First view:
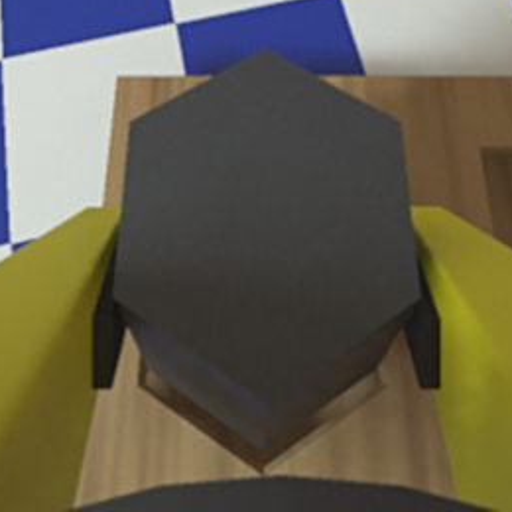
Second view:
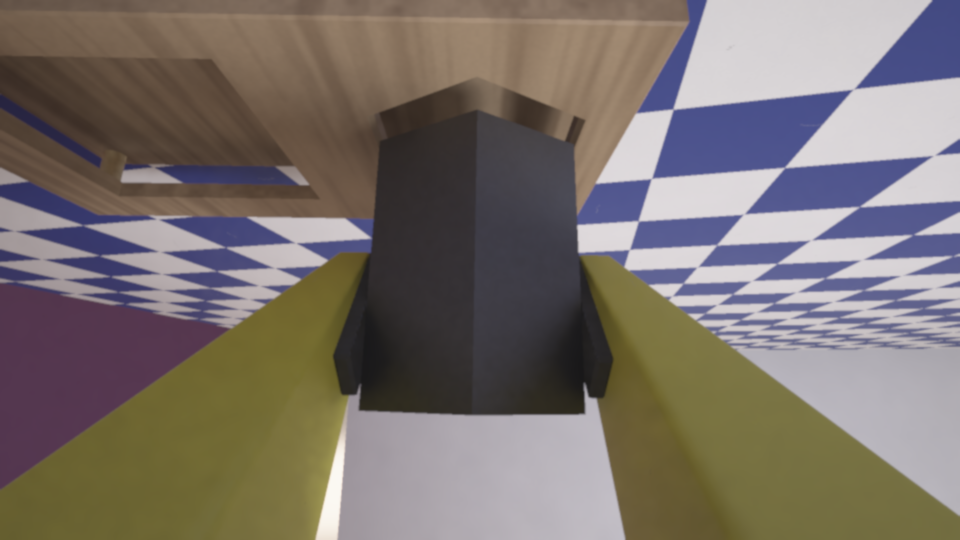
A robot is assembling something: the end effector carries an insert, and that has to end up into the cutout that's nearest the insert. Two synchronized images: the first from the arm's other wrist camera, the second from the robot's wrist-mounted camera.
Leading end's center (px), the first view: (262, 295)
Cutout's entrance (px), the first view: (263, 303)
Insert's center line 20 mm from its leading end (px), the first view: (263, 261)
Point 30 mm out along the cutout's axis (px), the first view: (264, 252)
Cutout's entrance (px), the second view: (476, 150)
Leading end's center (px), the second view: (476, 169)
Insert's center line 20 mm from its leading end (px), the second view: (474, 266)
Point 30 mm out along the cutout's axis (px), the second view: (473, 298)
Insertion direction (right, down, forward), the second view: [0.01, -0.97, 0.26]
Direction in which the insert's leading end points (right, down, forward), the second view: [0.02, -0.97, 0.26]
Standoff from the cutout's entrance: 3.8 mm
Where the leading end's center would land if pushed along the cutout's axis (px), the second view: (476, 151)
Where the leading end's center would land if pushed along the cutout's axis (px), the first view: (262, 301)
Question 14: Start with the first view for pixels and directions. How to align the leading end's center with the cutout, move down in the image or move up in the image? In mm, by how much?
0.4 mm down
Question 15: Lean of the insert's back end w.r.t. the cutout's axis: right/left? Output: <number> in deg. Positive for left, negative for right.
-0.2
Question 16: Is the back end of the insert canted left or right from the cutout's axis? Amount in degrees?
0.2 degrees right
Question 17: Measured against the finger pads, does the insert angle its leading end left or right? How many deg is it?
0.3 degrees left
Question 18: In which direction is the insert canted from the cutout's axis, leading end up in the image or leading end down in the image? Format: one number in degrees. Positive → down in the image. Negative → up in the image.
0.0
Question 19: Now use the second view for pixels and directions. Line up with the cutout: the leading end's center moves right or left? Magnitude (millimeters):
0.1 mm left
